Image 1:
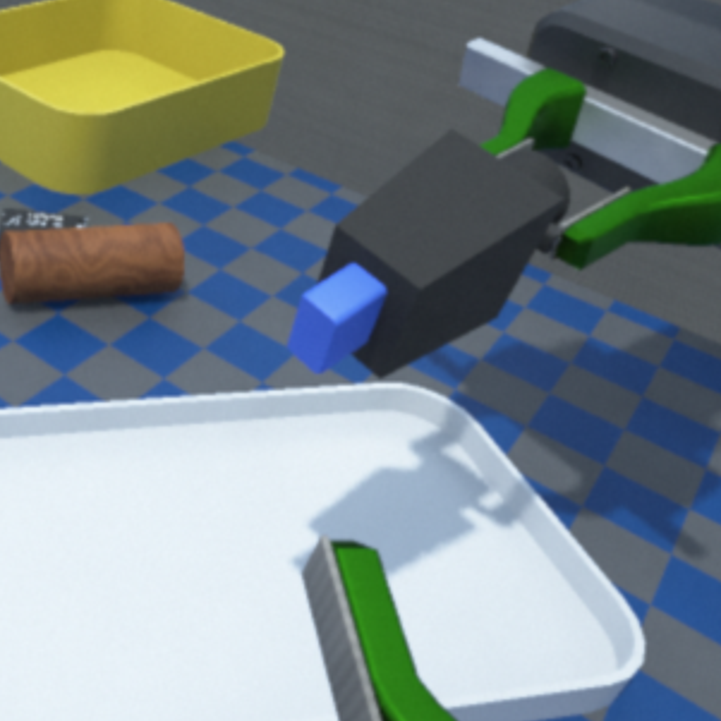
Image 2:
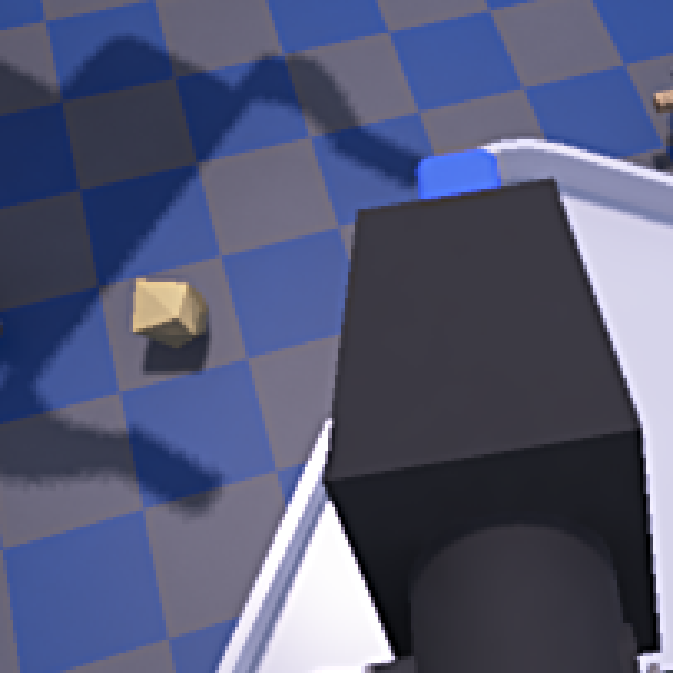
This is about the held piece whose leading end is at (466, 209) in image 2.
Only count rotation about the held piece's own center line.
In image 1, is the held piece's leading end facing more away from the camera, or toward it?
Toward
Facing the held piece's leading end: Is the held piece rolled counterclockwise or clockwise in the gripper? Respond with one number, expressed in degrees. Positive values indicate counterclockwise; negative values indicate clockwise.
-9
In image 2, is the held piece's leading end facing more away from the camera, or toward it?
Away
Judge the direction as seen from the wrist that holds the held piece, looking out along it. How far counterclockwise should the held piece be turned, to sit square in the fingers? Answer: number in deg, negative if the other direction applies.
-9
